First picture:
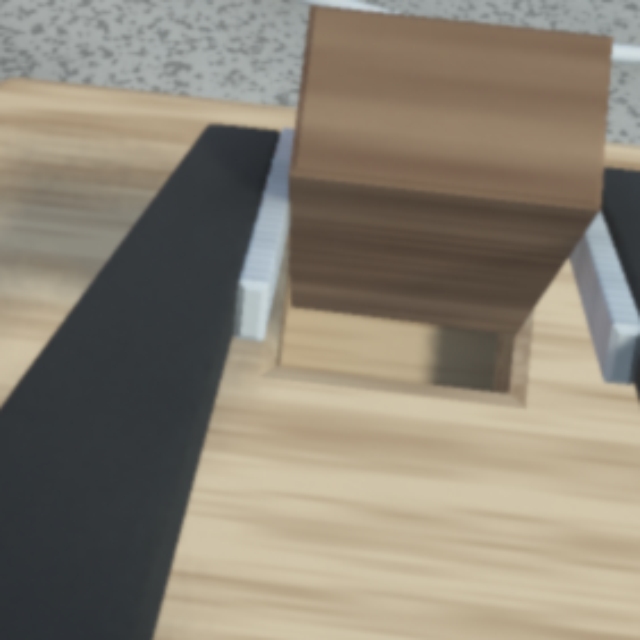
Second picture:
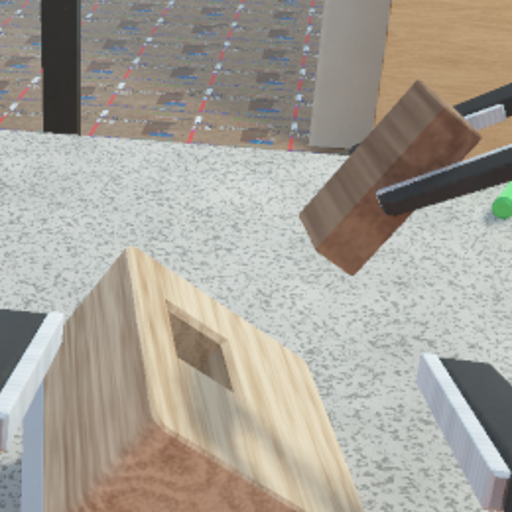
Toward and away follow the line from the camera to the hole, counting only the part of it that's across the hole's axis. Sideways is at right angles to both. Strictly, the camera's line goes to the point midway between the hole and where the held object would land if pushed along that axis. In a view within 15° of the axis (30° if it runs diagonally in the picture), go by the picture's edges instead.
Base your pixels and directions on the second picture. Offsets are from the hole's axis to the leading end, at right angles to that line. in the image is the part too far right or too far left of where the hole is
too far right
